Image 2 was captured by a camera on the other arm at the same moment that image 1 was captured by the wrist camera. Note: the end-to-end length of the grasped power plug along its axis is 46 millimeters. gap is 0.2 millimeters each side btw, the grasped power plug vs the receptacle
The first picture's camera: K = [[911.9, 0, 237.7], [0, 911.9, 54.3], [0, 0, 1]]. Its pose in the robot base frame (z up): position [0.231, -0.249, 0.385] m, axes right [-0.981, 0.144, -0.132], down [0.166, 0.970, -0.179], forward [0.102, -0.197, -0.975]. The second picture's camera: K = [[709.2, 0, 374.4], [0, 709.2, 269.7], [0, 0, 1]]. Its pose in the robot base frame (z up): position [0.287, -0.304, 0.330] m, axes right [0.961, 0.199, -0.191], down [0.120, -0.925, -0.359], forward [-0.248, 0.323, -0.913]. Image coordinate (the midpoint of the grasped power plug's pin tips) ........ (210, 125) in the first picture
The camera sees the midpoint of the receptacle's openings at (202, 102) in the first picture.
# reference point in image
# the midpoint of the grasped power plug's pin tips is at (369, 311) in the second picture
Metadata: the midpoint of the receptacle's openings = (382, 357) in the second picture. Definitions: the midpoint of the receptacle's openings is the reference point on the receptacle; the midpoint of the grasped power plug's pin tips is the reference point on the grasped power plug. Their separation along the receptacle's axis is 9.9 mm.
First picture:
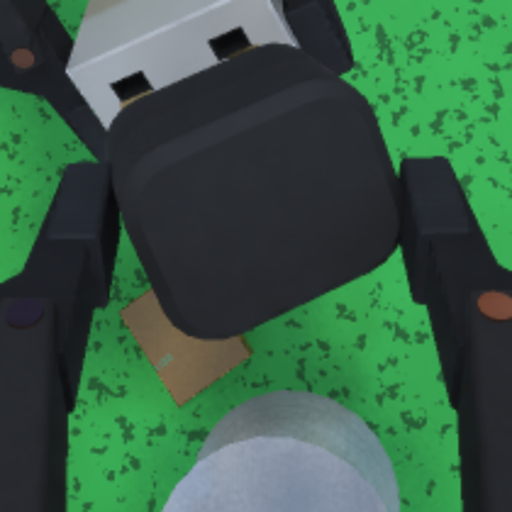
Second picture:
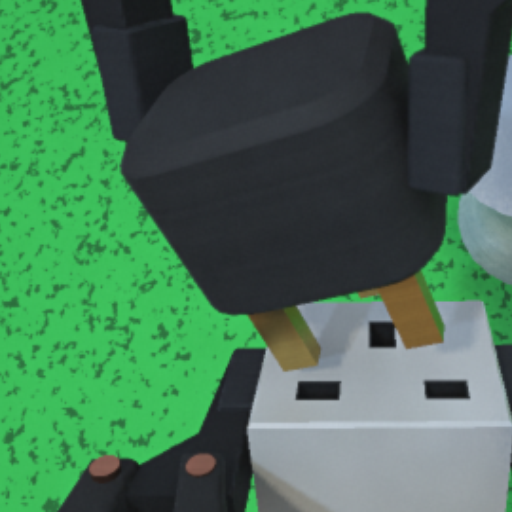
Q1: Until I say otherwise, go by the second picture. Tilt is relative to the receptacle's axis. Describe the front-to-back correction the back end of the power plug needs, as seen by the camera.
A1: Leaning away from the camera
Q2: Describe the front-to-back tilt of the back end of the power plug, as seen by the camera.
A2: Leaning toward the camera
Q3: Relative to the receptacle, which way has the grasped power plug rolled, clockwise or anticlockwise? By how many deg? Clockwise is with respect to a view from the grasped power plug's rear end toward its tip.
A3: 7.7° clockwise
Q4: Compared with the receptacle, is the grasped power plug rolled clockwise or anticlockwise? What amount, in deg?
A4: 7.7° clockwise
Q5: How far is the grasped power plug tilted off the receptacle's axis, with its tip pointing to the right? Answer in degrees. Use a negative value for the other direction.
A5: +19.7
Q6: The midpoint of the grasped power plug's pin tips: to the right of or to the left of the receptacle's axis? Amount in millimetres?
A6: 2.2 mm left
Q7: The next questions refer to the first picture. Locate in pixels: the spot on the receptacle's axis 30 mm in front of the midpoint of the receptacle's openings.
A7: (195, 196)
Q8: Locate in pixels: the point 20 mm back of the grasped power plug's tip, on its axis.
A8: (233, 159)
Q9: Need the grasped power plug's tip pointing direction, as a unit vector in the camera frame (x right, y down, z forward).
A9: [-0.22, -0.21, 0.95]
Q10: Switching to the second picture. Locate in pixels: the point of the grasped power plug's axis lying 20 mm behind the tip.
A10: (325, 224)
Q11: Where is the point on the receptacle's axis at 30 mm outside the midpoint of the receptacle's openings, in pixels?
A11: (380, 207)
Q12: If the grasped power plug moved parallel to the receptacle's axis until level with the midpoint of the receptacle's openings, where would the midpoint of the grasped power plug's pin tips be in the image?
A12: (370, 357)
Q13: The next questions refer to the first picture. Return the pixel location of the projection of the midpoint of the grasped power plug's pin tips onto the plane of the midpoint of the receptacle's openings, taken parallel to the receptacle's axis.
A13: (212, 98)
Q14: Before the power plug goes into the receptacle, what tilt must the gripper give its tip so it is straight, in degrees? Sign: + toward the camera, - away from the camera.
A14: +18.1°
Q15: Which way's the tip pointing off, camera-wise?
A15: Away from the camera.
